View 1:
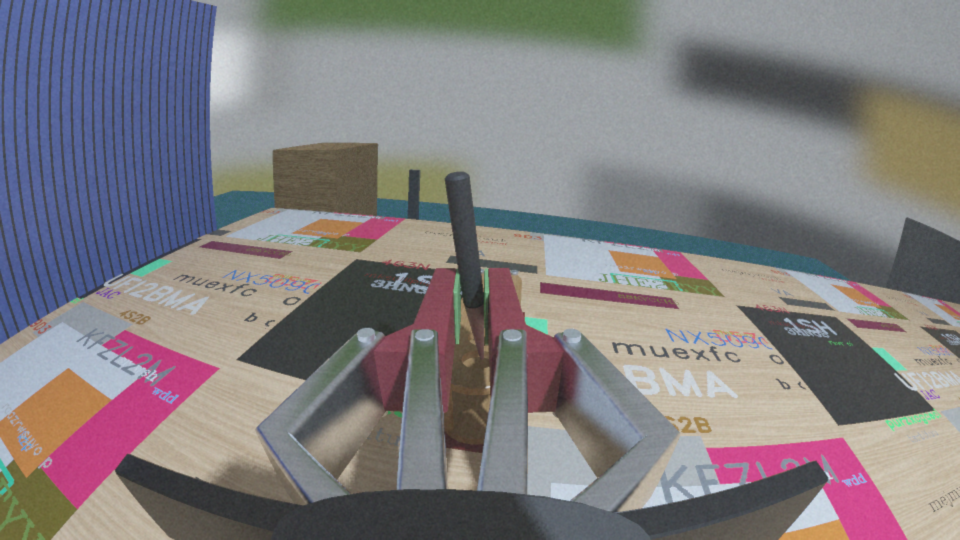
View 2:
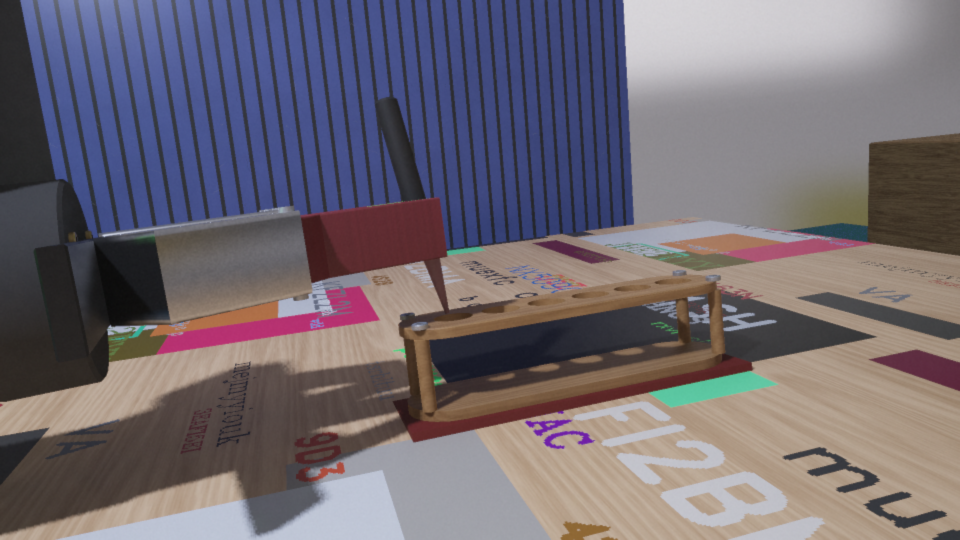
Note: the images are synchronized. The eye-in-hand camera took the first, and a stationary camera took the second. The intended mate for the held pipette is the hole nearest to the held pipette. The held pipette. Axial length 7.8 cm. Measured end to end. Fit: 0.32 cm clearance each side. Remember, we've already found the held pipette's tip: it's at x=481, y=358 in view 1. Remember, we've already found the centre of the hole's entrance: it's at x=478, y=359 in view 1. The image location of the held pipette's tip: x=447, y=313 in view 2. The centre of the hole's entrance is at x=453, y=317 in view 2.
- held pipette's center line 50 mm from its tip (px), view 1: x=466, y=251
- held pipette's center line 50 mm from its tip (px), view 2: x=407, y=176
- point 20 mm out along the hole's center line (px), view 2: x=446, y=261
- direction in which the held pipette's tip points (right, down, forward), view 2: [0.28, 0.96, 0.06]
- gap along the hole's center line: 2.0 mm
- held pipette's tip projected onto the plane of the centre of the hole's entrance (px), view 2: x=448, y=318
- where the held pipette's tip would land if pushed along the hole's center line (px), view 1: x=481, y=362

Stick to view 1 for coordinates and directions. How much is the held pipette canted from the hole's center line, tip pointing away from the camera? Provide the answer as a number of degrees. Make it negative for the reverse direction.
8

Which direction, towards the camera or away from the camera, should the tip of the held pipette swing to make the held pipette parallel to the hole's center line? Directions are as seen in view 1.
towards

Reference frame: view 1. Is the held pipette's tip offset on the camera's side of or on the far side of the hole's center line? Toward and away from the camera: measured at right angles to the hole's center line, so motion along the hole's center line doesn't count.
camera's side

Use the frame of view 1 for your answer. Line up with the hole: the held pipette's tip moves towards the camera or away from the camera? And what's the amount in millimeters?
away, 2.6 mm

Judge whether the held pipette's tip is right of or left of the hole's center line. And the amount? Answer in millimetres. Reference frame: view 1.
right, 1.5 mm

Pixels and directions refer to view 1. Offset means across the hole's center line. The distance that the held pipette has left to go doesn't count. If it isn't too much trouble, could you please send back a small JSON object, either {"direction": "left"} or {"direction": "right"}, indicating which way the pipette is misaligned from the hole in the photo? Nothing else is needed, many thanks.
{"direction": "right"}

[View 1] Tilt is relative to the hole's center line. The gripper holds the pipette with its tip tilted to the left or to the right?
The tip is tilted to the right.

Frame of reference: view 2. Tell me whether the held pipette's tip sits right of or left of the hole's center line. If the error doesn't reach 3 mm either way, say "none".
none

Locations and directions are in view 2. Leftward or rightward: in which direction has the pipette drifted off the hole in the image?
Leftward
